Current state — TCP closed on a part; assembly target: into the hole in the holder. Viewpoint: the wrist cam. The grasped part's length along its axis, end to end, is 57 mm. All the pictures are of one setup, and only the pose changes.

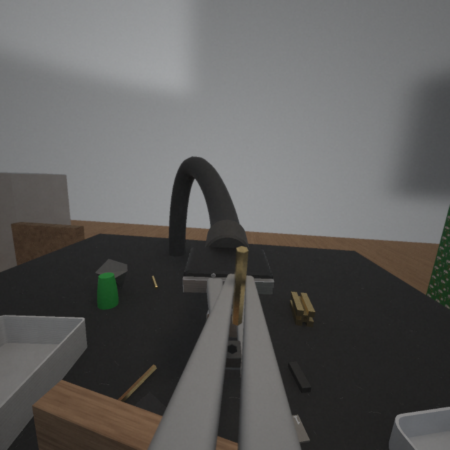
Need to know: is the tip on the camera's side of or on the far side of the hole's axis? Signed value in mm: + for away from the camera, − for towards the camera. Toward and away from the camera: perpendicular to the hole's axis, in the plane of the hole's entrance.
2

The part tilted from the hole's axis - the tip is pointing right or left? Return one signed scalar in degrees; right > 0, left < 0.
0

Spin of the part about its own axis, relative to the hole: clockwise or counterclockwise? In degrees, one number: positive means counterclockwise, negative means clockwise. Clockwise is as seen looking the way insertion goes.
8
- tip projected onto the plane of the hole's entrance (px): (234, 346)

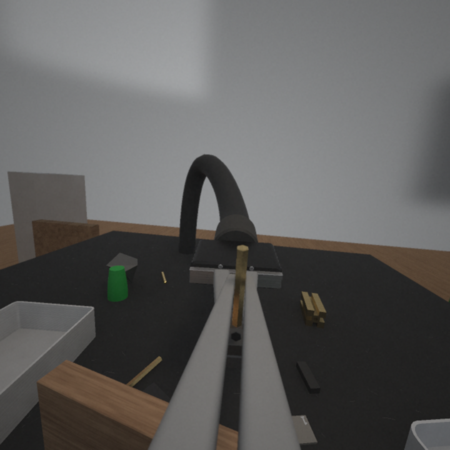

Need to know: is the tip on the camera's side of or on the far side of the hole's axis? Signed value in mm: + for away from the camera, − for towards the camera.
0

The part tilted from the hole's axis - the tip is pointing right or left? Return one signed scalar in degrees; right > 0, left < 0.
0

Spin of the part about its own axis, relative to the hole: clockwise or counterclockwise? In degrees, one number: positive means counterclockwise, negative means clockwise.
0
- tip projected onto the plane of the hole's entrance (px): (235, 336)

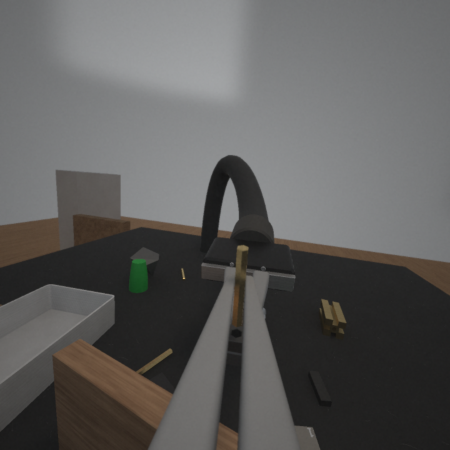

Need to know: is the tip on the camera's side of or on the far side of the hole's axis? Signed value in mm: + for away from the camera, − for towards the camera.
0

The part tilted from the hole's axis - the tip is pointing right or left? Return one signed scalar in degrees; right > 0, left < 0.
0

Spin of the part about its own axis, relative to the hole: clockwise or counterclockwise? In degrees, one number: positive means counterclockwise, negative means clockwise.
0
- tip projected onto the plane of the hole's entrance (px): (236, 332)
